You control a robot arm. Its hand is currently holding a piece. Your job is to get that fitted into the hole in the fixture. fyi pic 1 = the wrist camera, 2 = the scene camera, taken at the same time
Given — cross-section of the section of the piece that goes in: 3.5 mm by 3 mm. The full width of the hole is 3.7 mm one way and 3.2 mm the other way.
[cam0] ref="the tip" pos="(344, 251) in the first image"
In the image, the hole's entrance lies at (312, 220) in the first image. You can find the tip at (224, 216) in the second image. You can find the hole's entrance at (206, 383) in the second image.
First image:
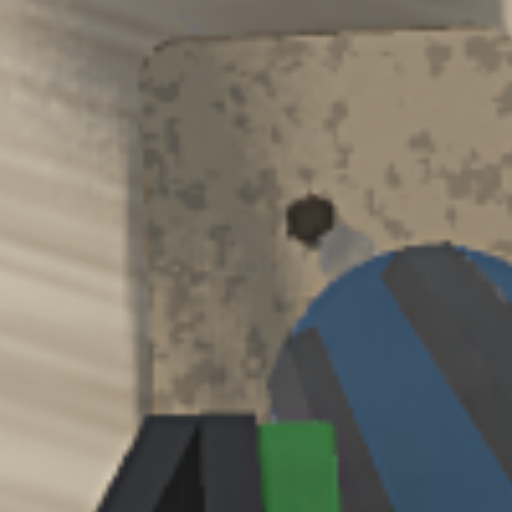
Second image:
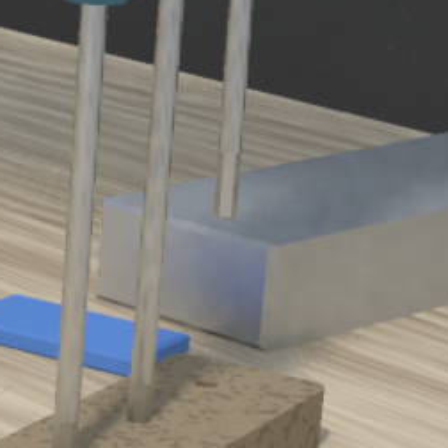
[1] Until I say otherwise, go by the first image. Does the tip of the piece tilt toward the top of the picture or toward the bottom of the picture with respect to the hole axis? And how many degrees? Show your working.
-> Tip at (344, 251)
50 mm back along its center line: (402, 351)
If it were straight, that would be at (409, 340)
The difference has a component of 10.9 px toward the bottom of the picture
At about 21.57 px/mm, that's 10.9 / 21.57 = 0.5 mm
Its back end leans asin(0.5 / 50) = 1° that way, so its tip points toward the top of the picture
=> 1 deg up
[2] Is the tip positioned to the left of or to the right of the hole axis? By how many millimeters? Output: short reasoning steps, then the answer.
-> Tip at (344, 251), hole at (312, 220)
Gap along the axis ≈ 26.4 mm
Pushed straight in, it lands at (319, 217)
Its miss has a component of 7.6 px to the right
Scale that way ≈ 14.96 px/mm
Offset = 7.6 / 14.96 = 0.5 mm
=> 0.5 mm right
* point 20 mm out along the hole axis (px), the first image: (329, 245)
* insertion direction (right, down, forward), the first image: [0.00, 0.11, 0.99]
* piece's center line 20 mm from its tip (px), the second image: (234, 84)
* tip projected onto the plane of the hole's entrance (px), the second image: (209, 384)
